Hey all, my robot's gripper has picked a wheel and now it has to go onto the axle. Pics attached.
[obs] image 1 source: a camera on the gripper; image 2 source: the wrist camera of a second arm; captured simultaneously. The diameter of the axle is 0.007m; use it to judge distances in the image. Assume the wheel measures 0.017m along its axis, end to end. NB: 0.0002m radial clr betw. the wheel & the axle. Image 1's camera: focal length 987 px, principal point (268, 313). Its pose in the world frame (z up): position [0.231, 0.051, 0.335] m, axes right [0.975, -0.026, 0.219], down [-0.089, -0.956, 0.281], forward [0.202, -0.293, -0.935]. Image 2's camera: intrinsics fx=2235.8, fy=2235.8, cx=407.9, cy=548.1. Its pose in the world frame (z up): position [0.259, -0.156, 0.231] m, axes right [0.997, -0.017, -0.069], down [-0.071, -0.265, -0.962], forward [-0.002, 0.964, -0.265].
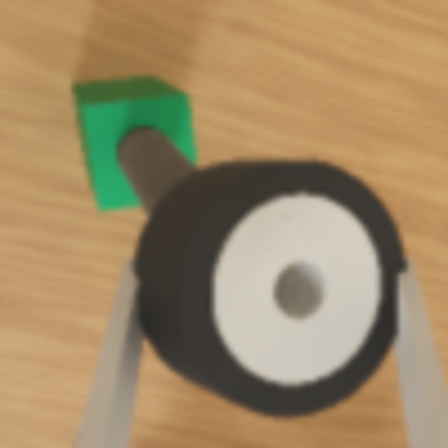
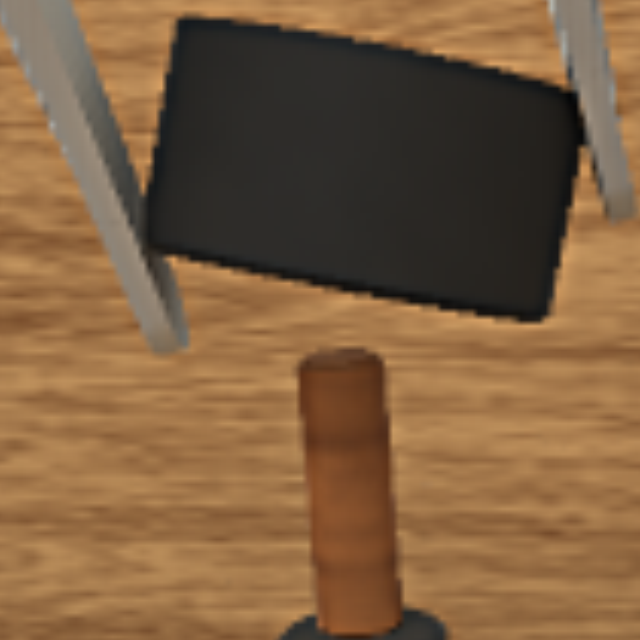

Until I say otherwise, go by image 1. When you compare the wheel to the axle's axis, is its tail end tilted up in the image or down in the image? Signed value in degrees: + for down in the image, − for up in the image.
-8

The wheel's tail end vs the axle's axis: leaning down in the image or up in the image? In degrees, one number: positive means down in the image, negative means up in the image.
-8

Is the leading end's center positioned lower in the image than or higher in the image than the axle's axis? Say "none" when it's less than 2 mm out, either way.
none

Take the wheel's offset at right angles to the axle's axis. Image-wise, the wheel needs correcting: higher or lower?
Higher

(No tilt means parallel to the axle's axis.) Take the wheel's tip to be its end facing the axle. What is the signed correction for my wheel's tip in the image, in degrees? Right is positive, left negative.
15°

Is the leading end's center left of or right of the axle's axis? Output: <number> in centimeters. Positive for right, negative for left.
0.07

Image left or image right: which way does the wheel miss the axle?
Image right
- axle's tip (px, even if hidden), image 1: (227, 260)
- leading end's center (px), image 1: (239, 277)
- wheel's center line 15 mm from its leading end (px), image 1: (291, 288)
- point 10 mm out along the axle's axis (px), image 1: (240, 277)
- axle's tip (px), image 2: (339, 355)
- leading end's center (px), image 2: (343, 286)
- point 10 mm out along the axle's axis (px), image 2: (329, 227)
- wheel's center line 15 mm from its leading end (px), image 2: (379, 92)
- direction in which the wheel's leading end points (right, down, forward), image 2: [-0.19, 0.97, 0.13]
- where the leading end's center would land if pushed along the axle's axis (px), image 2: (348, 357)
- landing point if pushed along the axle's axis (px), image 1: (232, 267)
